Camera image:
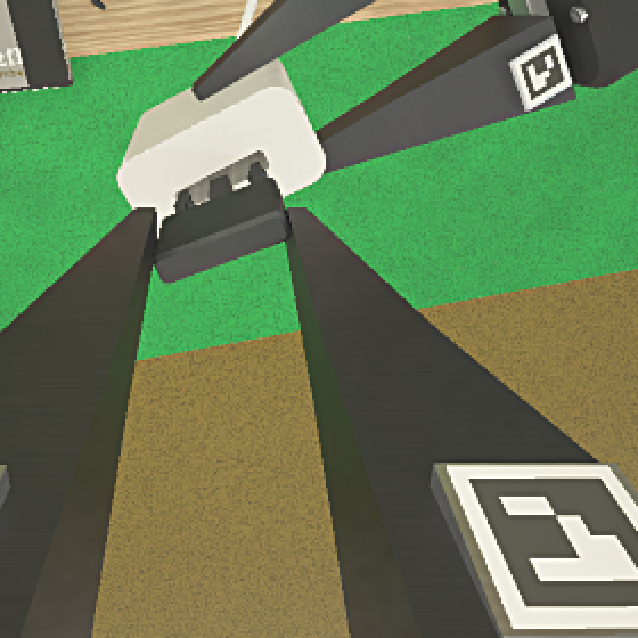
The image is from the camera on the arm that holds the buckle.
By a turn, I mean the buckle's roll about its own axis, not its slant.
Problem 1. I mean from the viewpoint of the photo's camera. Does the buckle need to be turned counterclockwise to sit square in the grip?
no
